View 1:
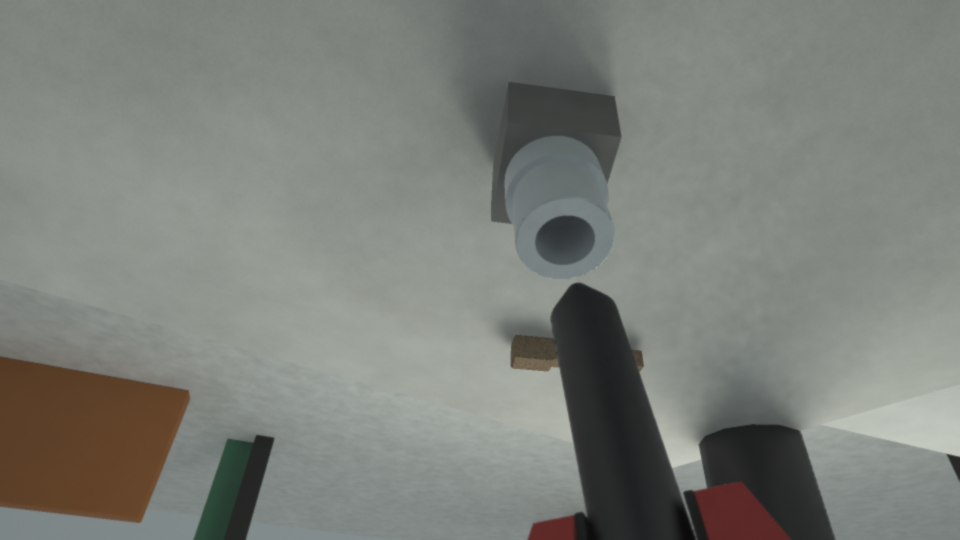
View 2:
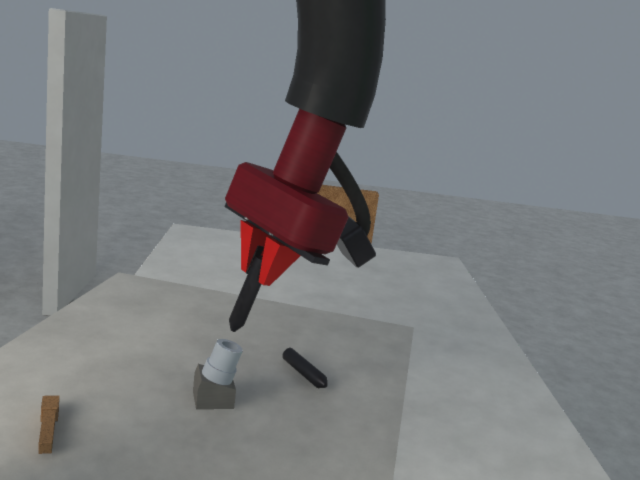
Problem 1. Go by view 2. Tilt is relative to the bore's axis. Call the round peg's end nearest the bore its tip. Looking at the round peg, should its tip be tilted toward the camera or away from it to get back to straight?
toward

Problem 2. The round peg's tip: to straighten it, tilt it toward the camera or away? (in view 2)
Toward, by 2°.

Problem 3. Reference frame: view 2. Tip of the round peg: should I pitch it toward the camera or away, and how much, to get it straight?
Toward, 2°

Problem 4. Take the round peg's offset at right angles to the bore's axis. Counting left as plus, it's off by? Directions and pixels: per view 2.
3 mm

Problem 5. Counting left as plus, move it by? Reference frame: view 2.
-3 mm

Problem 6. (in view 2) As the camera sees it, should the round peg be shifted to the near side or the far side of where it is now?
the far side

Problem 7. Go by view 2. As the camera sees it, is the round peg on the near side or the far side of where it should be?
the near side

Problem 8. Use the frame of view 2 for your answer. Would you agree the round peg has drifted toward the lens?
Yes
